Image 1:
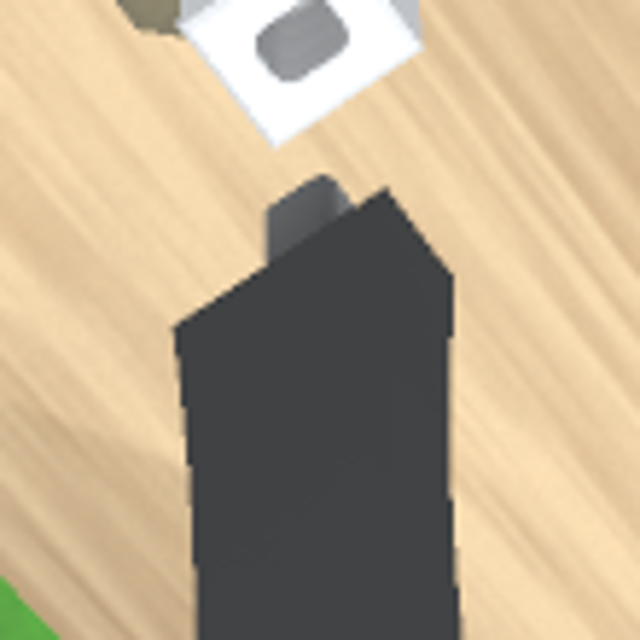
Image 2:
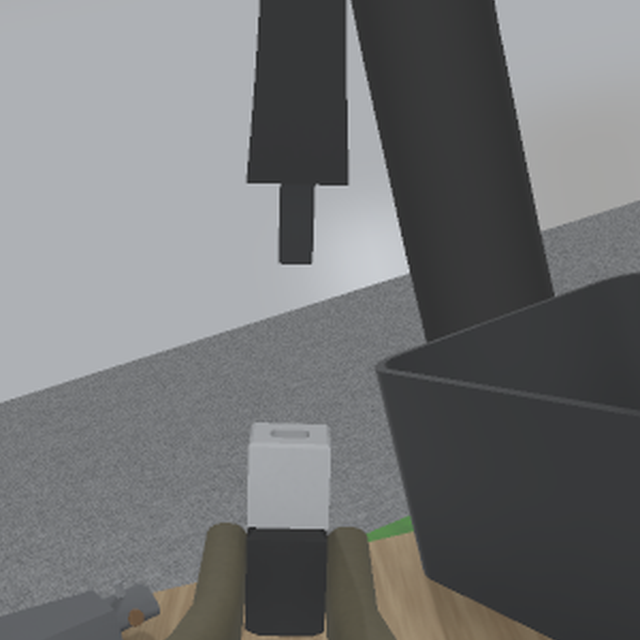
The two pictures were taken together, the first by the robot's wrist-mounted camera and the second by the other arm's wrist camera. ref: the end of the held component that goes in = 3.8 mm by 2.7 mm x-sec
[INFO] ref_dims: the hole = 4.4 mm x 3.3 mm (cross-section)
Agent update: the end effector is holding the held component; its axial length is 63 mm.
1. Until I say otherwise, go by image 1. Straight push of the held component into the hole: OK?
Yes. It's lined up and straight, so push it straight in.

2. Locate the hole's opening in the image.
[301, 41]

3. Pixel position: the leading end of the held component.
[308, 212]

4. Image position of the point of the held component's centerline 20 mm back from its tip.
[318, 427]

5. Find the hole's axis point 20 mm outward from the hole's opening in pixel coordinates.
[308, 214]

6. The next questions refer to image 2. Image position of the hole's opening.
[290, 433]

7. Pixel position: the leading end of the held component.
[295, 262]

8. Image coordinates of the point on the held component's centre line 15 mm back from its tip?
[299, 126]

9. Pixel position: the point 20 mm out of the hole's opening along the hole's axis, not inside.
[295, 261]

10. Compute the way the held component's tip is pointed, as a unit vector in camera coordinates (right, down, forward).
[-0.03, 0.98, 0.19]

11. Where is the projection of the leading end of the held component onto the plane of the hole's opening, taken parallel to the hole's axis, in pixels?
[290, 433]

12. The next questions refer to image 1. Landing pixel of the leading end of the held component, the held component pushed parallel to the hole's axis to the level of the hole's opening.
[301, 41]
